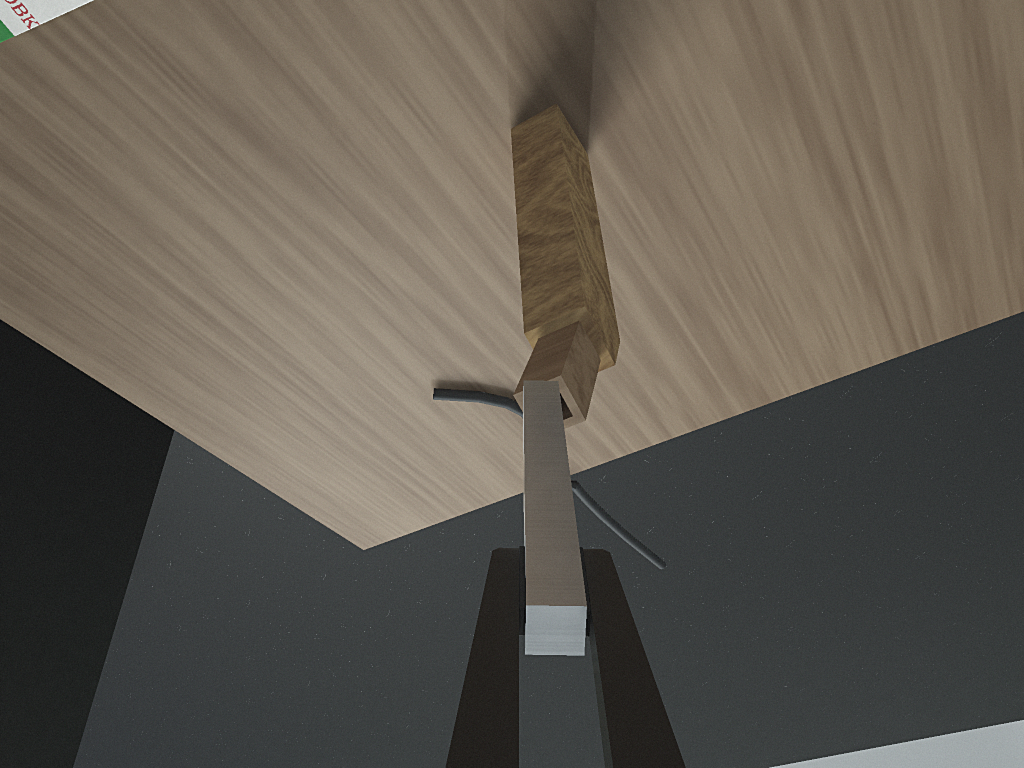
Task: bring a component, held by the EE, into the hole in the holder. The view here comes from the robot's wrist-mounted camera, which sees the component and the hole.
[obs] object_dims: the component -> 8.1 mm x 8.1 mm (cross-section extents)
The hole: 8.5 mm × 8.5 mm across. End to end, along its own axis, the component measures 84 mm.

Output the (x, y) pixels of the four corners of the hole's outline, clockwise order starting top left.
[525, 399], [556, 386], [573, 416], [542, 428]
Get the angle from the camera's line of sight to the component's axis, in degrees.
22°
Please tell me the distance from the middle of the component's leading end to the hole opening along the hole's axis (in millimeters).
3.1 mm
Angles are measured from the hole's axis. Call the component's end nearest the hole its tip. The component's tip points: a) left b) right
a
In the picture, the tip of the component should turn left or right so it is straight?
right
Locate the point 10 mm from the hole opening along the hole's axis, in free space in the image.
[542, 428]
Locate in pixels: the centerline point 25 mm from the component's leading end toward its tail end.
[543, 443]
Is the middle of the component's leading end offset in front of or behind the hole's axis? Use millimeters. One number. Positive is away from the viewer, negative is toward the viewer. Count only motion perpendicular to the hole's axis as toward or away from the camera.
-3.6
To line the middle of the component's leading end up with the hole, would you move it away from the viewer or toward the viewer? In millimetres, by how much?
Away, 3.6 mm
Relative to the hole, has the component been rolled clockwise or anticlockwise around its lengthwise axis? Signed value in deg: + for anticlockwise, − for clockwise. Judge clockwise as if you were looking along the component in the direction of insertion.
-29
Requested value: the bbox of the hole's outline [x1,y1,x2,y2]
[525, 386, 573, 428]
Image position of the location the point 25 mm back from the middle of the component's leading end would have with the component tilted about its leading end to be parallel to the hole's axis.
[520, 451]
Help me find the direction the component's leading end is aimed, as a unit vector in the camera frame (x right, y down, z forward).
[0.01, -0.36, 0.93]
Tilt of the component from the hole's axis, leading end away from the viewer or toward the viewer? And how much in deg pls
Away, 8°
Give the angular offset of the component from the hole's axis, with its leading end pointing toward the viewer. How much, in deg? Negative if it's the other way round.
-8
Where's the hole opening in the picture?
[549, 407]
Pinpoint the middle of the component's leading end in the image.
[540, 396]
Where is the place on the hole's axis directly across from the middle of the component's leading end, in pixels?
[547, 413]
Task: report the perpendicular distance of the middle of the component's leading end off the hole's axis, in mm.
4.6 mm
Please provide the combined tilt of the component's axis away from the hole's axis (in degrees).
12°
